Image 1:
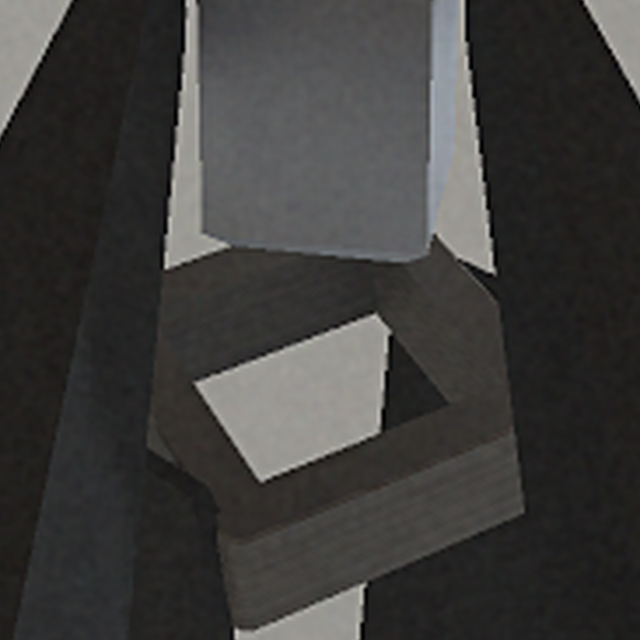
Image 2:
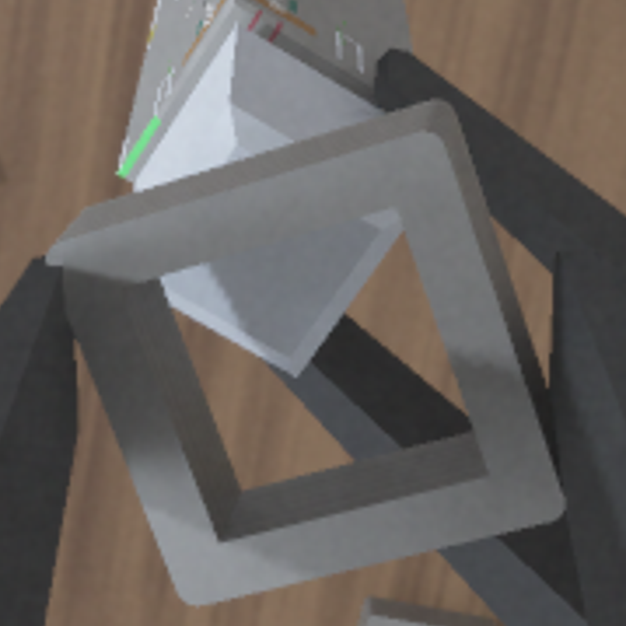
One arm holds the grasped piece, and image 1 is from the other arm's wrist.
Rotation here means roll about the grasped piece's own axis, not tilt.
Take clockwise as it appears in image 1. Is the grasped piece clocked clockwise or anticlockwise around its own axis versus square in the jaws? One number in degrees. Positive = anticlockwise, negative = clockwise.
-19
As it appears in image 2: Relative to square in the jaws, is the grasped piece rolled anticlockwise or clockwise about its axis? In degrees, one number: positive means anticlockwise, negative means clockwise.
19
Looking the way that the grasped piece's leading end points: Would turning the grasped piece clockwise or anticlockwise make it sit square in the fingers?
clockwise
